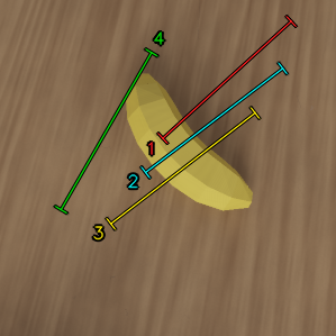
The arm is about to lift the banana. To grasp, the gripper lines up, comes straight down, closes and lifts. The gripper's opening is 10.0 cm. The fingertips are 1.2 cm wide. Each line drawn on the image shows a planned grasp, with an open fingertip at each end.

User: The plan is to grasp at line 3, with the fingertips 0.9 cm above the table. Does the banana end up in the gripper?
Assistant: Yes.
